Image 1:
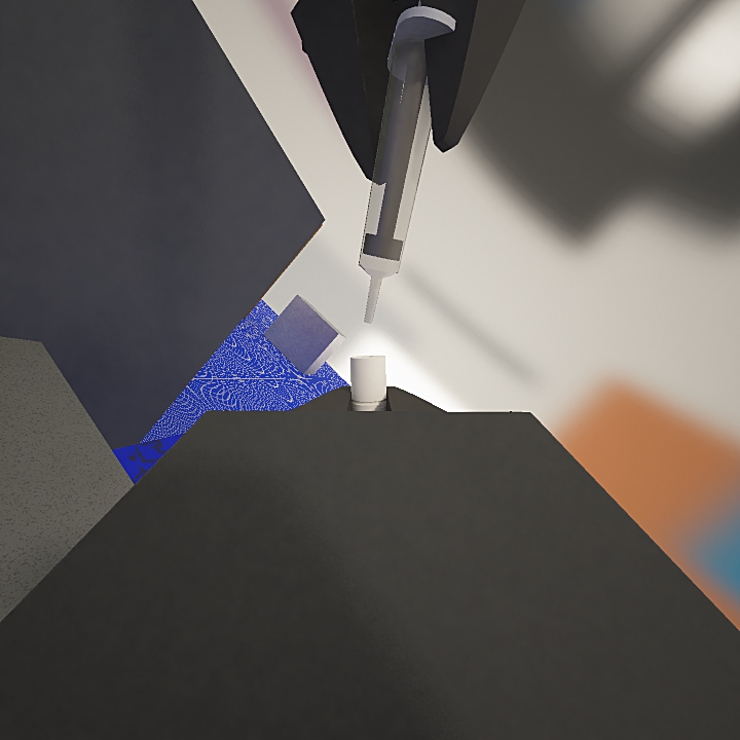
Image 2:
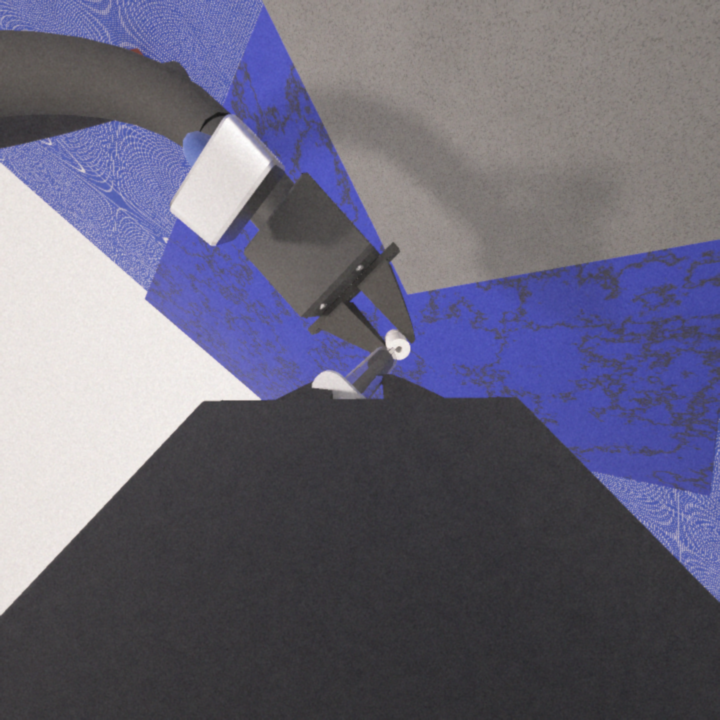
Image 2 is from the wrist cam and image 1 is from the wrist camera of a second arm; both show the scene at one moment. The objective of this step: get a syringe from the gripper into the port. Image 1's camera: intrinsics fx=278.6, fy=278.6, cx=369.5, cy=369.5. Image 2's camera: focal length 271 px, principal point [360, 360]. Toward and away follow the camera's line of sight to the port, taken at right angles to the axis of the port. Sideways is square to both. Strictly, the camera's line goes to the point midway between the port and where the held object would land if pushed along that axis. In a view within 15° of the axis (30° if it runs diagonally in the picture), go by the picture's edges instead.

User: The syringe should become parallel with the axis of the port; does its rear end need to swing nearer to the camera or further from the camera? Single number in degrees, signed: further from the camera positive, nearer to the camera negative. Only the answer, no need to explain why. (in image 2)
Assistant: 11
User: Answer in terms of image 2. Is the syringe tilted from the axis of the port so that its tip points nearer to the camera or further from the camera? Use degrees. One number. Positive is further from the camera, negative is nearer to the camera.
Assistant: 11
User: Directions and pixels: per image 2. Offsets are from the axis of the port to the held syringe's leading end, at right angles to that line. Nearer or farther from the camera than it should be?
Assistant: nearer
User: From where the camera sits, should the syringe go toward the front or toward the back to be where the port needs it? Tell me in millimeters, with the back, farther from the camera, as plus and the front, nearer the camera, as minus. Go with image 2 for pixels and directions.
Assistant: +6.7 mm
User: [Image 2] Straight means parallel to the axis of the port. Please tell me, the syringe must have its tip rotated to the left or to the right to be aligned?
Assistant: To the left.
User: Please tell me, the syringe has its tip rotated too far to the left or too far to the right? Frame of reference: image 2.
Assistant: Too far to the right.
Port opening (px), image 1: [367, 356]
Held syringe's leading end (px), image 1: [368, 322]
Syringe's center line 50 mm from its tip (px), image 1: [400, 155]
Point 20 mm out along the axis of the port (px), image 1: [366, 305]
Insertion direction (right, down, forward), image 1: [0.03, 0.99, 0.13]
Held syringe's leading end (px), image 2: [393, 349]
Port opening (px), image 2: [399, 349]
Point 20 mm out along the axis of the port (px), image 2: [403, 361]
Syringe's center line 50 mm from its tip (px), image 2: [364, 380]
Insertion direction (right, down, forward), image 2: [0.00, -0.38, 0.92]
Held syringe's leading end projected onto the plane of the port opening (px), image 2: [390, 342]
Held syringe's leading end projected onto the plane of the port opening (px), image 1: [369, 358]
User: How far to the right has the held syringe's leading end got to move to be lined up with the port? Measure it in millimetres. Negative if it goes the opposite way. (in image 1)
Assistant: -0.5
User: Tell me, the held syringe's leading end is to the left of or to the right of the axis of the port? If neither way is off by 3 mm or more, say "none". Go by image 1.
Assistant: none
